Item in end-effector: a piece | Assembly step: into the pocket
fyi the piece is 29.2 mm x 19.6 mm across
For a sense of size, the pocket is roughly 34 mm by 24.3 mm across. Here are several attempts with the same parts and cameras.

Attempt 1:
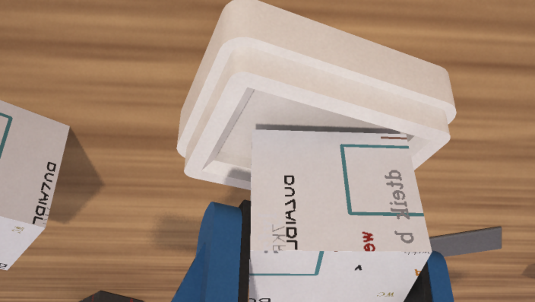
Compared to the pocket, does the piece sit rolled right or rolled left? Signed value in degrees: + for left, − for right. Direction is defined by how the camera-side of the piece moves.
19.7

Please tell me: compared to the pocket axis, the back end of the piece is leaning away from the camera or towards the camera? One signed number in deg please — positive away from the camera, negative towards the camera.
-6.8

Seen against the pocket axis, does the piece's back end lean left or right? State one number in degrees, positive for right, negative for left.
1.8
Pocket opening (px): [311, 156]
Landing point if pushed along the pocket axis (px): [323, 159]
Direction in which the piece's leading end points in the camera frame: [-0.05, -0.81, 0.58]

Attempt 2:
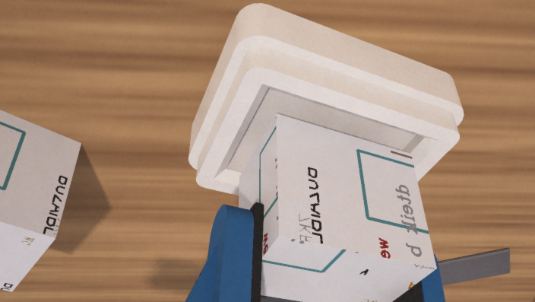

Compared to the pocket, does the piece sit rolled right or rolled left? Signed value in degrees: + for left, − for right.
0.0

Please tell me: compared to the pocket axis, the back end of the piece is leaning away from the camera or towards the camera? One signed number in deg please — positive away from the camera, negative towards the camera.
0.0

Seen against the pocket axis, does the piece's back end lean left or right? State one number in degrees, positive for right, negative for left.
0.0
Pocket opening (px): [323, 160]
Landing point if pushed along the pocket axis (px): [323, 160]
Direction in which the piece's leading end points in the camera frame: [-0.05, -0.81, 0.58]

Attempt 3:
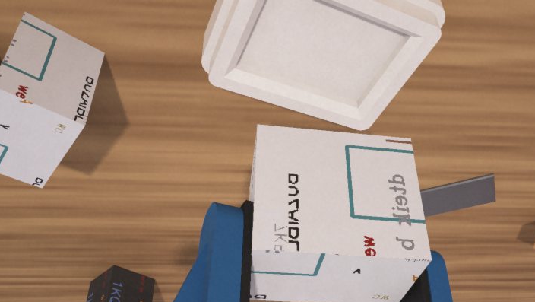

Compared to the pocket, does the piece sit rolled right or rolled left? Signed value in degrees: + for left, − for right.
16.3

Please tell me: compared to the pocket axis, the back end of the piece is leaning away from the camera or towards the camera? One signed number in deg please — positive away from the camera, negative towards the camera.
1.8

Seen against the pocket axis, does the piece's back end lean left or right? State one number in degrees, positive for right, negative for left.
-1.9
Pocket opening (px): [321, 58]
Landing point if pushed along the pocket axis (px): [316, 67]
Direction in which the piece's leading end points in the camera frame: [-0.02, -0.83, 0.55]

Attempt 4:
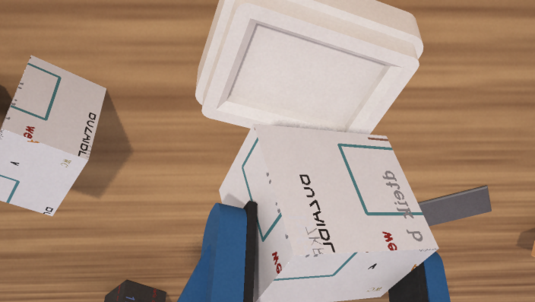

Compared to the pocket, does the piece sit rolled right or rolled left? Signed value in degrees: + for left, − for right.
-2.6

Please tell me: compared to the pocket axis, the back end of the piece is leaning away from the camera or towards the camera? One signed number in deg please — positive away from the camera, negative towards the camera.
5.7

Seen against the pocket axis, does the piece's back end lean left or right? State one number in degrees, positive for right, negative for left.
13.2
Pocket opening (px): [306, 89]
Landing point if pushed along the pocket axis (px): [296, 65]
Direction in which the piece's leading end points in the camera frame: [-0.28, -0.83, 0.49]

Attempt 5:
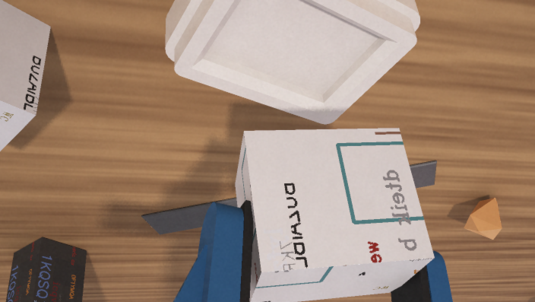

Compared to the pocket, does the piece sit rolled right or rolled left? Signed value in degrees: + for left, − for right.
23.4

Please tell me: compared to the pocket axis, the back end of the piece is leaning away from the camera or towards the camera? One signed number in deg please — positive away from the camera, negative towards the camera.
3.8

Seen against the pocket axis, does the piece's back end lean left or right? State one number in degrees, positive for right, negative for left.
1.9
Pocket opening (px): [296, 55]
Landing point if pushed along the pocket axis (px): [297, 53]
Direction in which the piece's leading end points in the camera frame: [-0.15, -0.90, 0.42]

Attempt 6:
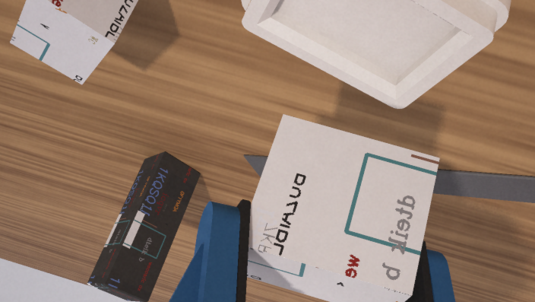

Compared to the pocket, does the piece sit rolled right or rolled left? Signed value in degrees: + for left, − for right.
19.9

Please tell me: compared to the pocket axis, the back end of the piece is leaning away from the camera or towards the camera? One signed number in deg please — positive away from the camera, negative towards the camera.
-0.9

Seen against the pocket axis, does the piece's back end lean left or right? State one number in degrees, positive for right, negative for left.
0.3
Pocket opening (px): [357, 30]
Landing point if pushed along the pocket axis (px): [384, 50]
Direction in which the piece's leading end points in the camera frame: [0.27, -0.88, 0.39]

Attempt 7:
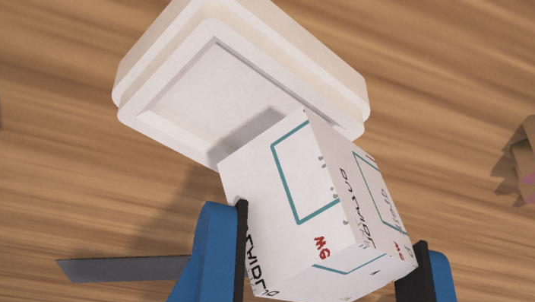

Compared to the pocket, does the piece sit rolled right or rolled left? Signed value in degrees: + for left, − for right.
-10.7

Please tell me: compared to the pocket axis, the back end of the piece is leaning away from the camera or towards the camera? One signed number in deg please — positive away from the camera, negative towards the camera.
8.3

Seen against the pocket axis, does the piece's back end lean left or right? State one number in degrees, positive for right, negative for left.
15.3
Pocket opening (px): [244, 124]
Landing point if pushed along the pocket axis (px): [298, 105]
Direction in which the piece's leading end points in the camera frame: [-0.30, -0.85, 0.43]

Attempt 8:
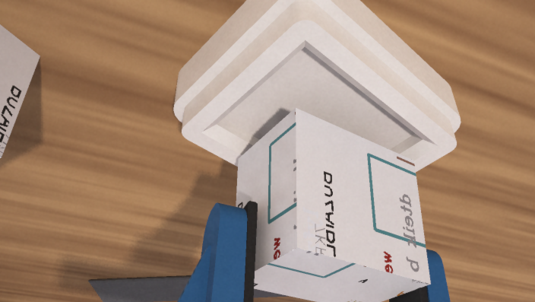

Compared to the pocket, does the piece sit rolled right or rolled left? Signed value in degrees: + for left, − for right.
8.4

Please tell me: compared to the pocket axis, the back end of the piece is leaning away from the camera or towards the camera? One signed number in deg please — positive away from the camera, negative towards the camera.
7.7

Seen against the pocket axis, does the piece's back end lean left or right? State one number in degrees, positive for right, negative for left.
-2.6
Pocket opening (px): [323, 139]
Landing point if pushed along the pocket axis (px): [326, 151]
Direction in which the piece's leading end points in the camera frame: [-0.01, -0.89, 0.47]
